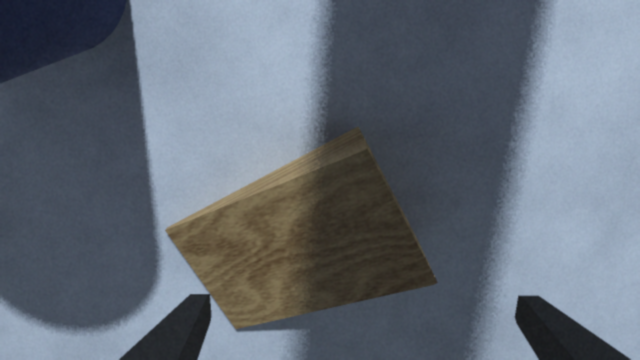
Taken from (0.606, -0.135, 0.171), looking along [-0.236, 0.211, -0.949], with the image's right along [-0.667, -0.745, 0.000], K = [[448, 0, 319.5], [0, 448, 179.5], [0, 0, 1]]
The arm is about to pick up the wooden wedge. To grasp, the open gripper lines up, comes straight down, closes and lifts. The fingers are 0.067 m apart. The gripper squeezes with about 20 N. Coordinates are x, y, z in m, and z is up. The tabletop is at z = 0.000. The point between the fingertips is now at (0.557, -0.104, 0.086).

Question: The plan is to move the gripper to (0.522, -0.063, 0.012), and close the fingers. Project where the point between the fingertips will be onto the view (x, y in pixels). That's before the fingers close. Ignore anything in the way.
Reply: (324, 313)

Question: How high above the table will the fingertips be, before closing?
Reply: 0.012 m

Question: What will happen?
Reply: It slips out of the fingers as they lift.

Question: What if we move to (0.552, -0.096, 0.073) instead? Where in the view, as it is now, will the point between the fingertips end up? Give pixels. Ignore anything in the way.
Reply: (346, 307)

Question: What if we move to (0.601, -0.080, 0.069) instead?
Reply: (165, 207)

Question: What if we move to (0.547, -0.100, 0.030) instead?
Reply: (359, 237)

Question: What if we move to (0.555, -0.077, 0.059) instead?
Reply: (286, 310)

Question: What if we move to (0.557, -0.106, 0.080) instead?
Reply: (366, 286)

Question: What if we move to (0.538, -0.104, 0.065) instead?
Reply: (400, 303)

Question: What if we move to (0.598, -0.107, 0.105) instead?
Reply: (223, 199)
